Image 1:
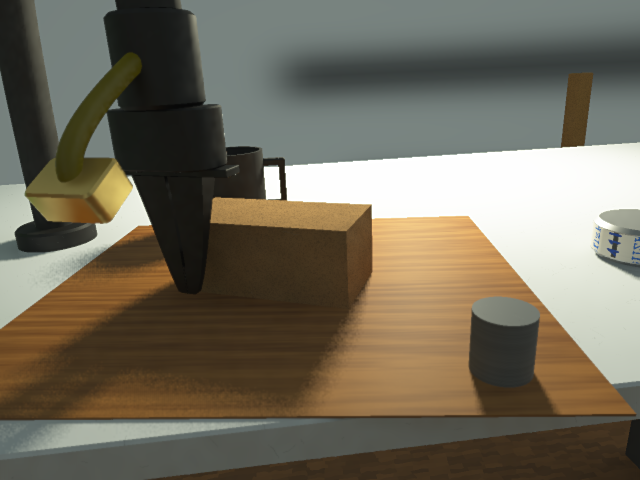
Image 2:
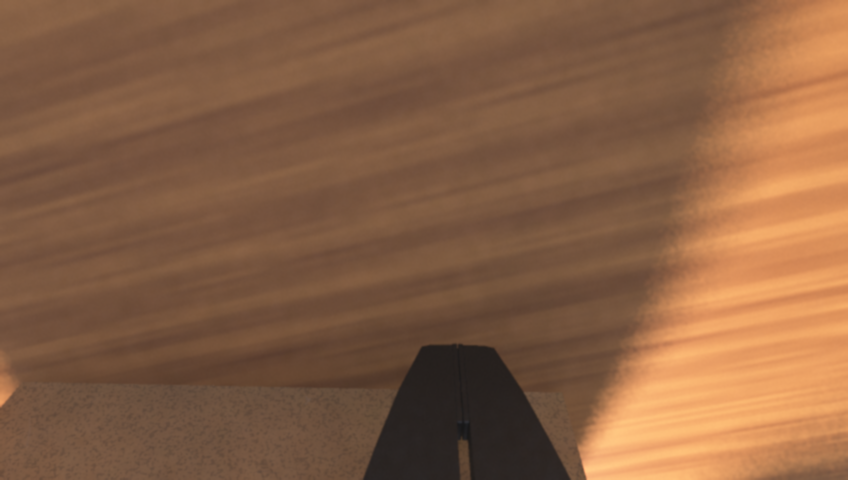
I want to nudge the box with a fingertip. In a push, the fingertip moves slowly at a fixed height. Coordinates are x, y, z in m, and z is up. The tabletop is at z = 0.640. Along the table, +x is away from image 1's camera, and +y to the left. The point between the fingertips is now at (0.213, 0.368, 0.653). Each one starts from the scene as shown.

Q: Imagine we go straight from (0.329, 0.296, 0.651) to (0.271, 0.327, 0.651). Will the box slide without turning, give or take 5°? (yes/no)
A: no

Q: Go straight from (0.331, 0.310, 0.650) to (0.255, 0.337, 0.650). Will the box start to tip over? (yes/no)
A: no

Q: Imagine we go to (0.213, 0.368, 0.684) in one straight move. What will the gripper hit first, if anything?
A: Nothing

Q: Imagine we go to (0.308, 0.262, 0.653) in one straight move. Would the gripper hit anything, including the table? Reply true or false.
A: true

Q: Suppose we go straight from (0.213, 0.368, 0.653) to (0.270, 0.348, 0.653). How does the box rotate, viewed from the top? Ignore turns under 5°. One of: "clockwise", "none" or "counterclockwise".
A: clockwise

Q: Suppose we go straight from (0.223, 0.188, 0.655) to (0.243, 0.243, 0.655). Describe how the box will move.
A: It slides along with almost no turn.
